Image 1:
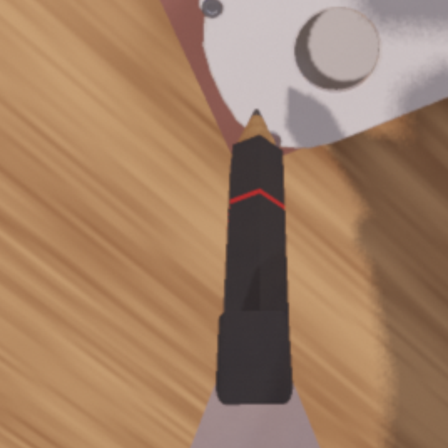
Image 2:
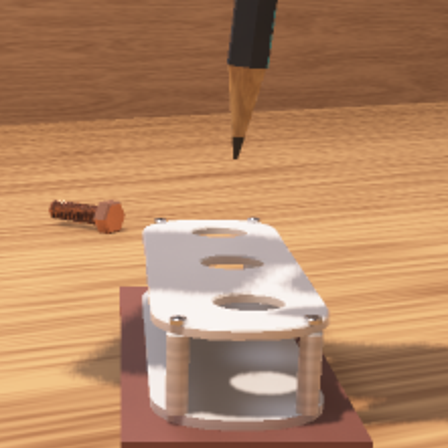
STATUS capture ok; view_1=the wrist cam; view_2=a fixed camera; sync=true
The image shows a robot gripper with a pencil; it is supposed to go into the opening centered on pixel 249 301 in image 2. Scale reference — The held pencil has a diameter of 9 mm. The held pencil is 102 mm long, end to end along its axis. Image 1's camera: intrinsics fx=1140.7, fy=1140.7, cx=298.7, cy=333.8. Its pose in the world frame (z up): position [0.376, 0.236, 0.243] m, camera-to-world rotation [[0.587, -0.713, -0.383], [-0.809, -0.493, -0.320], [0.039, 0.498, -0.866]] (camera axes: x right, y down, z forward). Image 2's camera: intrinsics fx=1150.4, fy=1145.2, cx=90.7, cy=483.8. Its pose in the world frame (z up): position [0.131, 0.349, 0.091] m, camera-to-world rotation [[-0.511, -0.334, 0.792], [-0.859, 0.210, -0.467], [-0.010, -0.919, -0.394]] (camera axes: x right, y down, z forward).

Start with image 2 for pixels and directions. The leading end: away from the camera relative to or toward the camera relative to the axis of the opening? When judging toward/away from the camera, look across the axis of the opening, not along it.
toward
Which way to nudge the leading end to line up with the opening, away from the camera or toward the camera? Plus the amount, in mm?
away, 15.1 mm
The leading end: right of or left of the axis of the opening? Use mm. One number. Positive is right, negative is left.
-4.2
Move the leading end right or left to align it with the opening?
right
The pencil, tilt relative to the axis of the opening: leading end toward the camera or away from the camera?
away
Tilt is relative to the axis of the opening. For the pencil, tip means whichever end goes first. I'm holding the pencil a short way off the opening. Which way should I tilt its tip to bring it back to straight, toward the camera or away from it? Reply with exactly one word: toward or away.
toward
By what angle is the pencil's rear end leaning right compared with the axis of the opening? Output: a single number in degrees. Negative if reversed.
+5
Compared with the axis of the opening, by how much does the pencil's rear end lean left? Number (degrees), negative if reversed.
-5
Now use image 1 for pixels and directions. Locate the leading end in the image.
(256, 110)
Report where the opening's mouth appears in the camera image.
(336, 52)
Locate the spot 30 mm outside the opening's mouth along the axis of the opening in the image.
(348, 102)
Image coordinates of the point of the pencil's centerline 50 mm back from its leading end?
(255, 271)
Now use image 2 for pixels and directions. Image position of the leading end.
(235, 158)
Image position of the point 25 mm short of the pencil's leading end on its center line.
(252, 29)
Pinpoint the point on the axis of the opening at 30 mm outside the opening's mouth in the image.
(255, 166)
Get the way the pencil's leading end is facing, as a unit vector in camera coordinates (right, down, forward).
[-0.08, 0.90, 0.44]
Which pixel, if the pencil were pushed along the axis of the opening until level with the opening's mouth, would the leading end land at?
(229, 317)
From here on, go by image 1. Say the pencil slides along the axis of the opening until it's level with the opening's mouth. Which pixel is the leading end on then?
(255, 53)
